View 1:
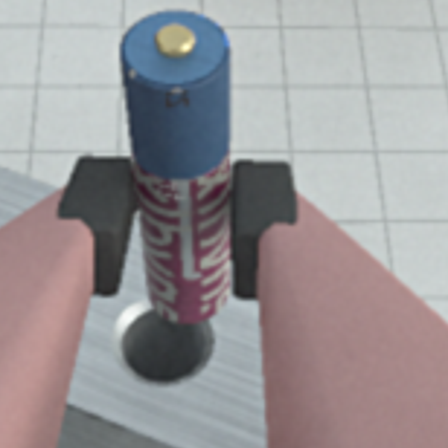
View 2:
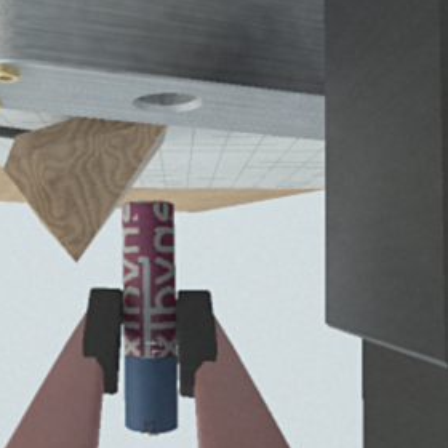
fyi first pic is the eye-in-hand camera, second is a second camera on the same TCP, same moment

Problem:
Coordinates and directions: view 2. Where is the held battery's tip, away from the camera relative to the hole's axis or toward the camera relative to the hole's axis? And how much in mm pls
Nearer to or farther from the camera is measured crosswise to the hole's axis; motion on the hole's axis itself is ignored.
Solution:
toward, 4 mm
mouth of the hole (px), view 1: (163,340)
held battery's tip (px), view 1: (188,288)
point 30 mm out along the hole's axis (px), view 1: (160,224)
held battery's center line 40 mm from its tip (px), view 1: (176,75)
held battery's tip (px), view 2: (147,203)
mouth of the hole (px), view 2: (167,103)
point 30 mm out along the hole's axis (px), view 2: (164,246)
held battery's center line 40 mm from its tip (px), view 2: (151,406)
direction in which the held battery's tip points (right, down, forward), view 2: [-0.01, -1.00, 0.07]
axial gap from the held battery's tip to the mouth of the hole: 21 mm
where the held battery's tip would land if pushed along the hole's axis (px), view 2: (150,97)
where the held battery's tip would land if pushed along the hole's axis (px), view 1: (187,365)
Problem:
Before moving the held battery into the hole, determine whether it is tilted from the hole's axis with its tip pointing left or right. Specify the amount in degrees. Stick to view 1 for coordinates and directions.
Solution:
right, 2°
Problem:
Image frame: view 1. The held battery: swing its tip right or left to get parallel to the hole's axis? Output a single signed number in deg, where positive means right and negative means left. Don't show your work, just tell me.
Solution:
-2
